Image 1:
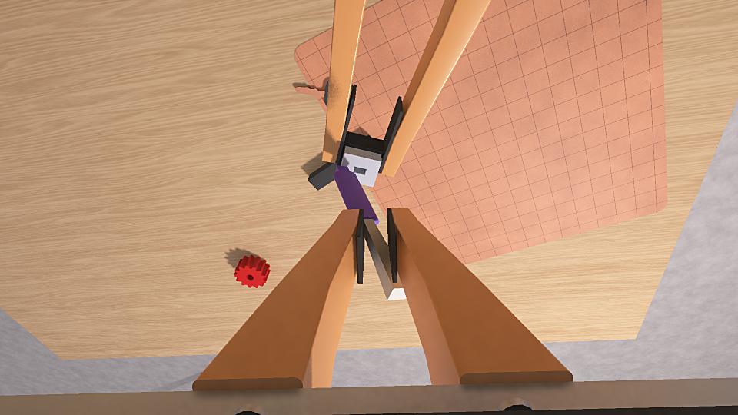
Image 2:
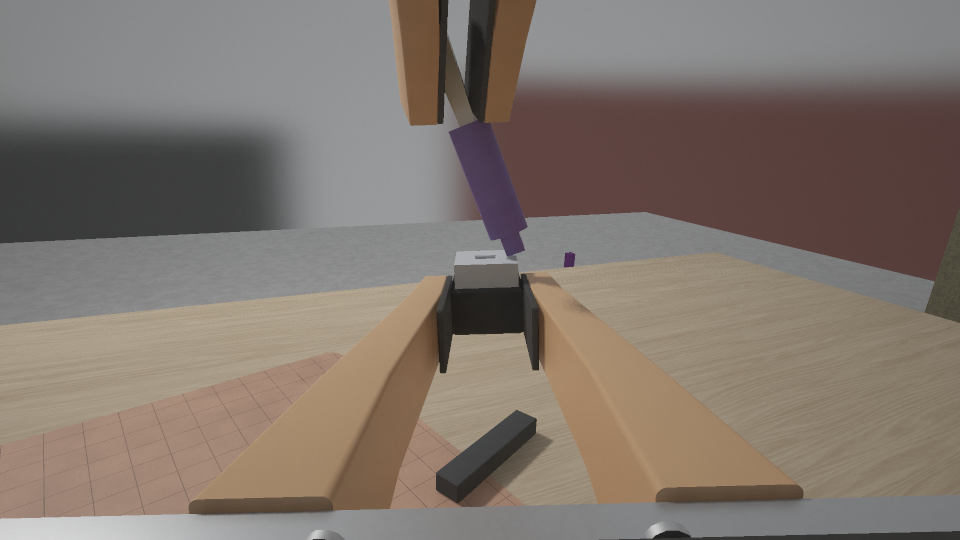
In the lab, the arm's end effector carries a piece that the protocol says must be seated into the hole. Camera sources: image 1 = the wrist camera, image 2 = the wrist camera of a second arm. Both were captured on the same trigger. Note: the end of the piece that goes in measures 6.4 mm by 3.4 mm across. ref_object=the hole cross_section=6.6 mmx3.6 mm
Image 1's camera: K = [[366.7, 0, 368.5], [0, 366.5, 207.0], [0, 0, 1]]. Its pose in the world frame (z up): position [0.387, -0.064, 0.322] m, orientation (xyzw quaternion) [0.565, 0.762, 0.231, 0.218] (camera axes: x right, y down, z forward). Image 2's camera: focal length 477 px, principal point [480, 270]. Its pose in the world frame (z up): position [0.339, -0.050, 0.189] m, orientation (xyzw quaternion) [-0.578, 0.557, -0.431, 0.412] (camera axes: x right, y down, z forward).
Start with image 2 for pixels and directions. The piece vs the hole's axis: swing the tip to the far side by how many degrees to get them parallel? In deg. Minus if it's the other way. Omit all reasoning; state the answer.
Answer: -1
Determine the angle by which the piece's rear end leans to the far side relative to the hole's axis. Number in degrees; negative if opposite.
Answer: -1
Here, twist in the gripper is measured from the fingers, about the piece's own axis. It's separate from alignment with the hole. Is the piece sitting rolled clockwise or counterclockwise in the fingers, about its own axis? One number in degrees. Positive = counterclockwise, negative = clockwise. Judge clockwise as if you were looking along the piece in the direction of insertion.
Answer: -21
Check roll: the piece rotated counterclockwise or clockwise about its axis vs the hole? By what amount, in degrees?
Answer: Clockwise, 3 deg
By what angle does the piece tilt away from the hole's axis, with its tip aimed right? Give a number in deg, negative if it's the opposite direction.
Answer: 19
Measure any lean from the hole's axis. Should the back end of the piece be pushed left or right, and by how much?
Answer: Right, 19°
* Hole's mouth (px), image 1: [359, 170]
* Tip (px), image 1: [341, 168]
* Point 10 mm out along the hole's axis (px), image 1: [359, 180]
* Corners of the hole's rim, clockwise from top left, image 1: [354, 166], [366, 169], [364, 174], [353, 172]
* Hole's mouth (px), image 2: [485, 257]
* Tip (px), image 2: [515, 252]
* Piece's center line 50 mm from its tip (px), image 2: [461, 105]
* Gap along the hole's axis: 1.2 mm
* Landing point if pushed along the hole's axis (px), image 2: [516, 255]
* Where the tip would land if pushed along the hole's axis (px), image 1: [341, 167]
